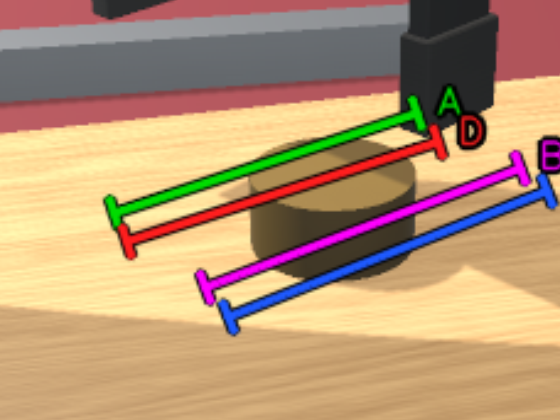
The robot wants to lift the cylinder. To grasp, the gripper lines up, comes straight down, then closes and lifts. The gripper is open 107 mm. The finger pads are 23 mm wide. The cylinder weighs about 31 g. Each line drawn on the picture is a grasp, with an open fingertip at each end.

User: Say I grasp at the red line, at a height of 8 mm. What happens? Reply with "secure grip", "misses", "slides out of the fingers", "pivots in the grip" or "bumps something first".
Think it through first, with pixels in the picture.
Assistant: Open fingertips: (126, 241) and (438, 142)
Way in: clear.
The fingers overlap it by 13 mm from their tips.
Width at the pads: 42 mm
Once gripped, the pads press on it about 20° from head-on.
Weight: about 31 g
Center of mass: (332, 206), 16 mm horizontally from the middle of where it's gripped
The pads can hold that.
Answer: secure grip
